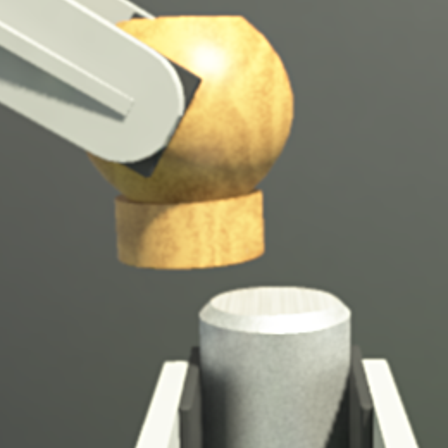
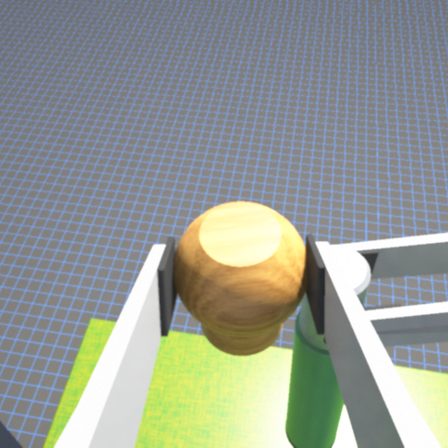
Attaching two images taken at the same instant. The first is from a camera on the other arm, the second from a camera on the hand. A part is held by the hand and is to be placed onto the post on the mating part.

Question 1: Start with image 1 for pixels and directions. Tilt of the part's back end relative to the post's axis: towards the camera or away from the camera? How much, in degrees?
0°

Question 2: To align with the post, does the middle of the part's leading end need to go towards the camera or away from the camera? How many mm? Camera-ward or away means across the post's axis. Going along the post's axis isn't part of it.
Towards, 40.5 mm
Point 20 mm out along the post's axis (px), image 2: (343,232)
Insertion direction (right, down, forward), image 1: [0.01, 0.99, 0.16]
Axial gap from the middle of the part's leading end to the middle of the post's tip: 0.5 mm
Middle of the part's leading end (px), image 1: (191,254)
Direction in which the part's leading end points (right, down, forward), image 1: [0.04, 0.99, 0.16]
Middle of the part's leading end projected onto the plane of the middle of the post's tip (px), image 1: (191,257)
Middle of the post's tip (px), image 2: (338,267)
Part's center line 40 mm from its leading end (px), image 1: (181,56)
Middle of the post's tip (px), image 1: (274,301)
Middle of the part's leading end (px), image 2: (241,317)

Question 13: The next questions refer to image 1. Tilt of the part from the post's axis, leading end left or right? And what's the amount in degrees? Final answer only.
Right, 1°
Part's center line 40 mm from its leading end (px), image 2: (240,247)
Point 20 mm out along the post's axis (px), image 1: (273,181)
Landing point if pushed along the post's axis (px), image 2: (241,318)
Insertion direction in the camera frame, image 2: [0.04, 0.73, 0.68]

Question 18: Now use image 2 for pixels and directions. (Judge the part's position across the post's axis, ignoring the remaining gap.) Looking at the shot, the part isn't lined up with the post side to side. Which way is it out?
Left

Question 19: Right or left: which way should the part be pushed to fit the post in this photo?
It should be pushed to the right.
